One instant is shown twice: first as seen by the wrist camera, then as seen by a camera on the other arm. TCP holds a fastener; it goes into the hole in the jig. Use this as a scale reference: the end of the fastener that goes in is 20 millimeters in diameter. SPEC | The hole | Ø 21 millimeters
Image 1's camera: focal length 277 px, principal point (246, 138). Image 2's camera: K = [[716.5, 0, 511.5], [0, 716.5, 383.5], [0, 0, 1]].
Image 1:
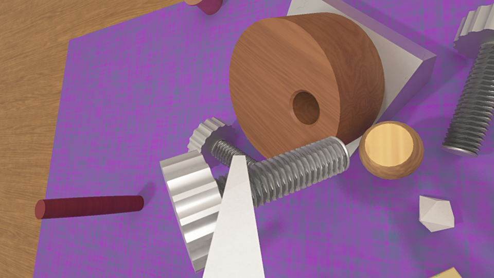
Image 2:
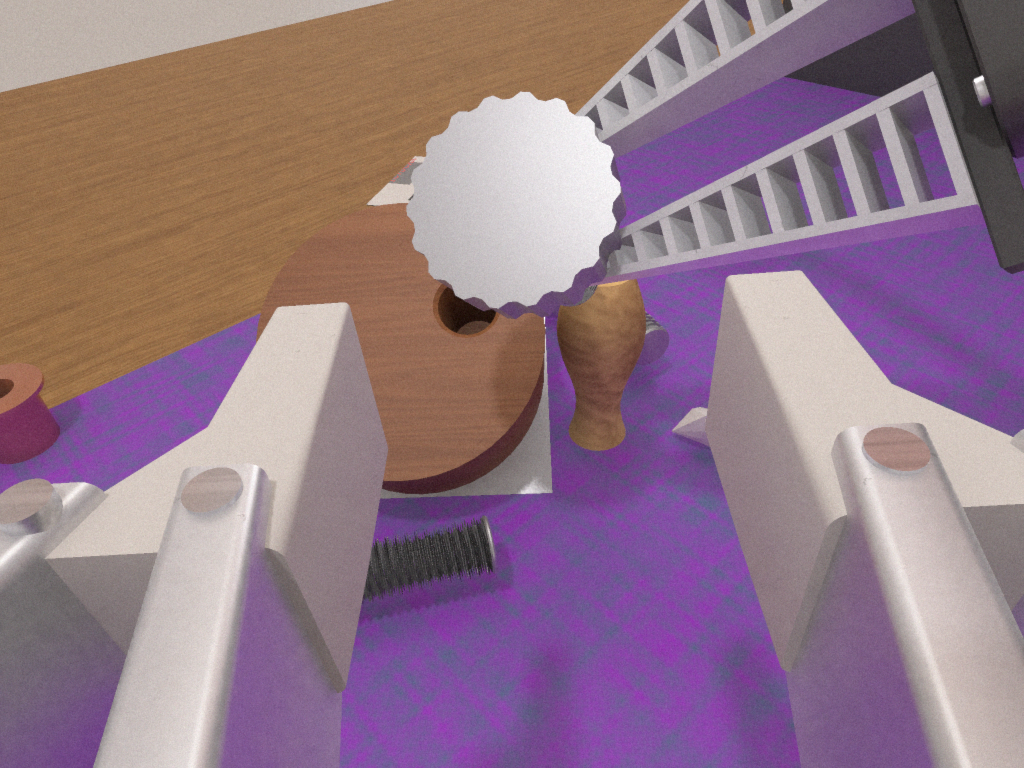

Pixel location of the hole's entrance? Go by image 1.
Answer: (303, 109)

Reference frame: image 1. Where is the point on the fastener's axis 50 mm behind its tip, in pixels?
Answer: (251, 186)

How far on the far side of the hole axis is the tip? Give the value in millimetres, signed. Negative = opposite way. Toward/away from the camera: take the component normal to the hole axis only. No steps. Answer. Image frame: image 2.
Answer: 1.5

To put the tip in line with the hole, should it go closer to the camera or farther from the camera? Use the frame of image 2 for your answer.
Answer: Closer

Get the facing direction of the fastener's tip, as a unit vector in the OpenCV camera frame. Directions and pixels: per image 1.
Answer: [0.90, -0.29, 0.33]

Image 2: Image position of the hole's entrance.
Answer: (467, 304)

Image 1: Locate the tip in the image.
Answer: (337, 153)

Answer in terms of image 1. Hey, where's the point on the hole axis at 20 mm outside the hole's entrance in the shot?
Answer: (281, 118)

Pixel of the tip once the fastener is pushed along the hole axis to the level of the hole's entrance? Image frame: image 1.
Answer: (351, 145)

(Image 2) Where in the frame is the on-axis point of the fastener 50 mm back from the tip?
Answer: (541, 240)

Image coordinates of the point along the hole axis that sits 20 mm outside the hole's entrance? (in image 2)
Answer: (461, 283)

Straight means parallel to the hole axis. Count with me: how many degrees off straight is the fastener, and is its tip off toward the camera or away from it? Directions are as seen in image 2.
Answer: 9 degrees, away from the camera.

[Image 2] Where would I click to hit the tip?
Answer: (570, 278)

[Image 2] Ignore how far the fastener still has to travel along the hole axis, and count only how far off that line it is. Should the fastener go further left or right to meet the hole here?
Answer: left

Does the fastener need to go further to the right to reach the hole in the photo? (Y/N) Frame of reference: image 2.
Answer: N

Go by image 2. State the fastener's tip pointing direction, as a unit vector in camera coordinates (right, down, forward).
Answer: [0.24, 0.06, 0.97]

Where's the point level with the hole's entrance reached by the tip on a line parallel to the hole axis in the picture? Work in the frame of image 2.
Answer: (569, 292)

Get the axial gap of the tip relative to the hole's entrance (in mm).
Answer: 13.3 mm
